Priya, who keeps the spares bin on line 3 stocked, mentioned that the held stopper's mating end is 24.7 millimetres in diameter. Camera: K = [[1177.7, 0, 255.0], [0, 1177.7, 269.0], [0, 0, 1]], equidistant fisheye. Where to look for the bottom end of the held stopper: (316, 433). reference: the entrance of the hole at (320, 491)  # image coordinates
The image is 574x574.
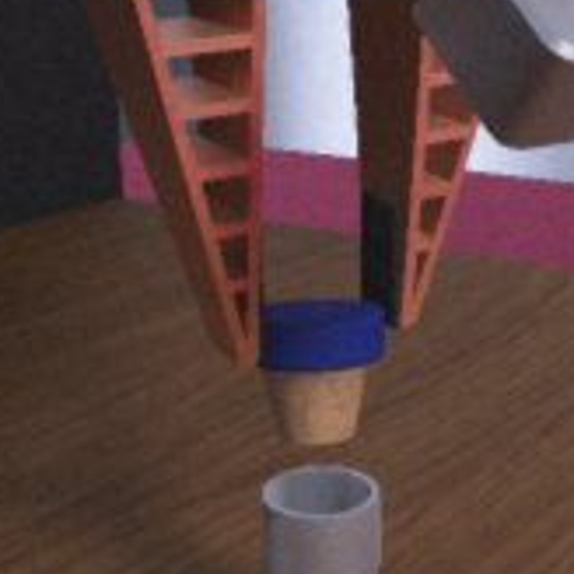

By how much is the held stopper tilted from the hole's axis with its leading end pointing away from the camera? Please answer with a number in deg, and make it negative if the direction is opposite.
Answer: -8
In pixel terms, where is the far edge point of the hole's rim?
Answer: (320, 469)
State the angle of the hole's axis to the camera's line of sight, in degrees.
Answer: 63
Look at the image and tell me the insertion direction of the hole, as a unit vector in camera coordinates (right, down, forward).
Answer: [0.04, 0.96, 0.27]
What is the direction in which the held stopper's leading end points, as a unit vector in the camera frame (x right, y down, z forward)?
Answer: [0.04, 0.99, 0.14]
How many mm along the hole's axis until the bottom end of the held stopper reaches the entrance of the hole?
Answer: 16.9 mm
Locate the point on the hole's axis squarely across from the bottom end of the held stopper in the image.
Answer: (319, 430)
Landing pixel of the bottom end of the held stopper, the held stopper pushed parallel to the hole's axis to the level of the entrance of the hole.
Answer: (317, 494)
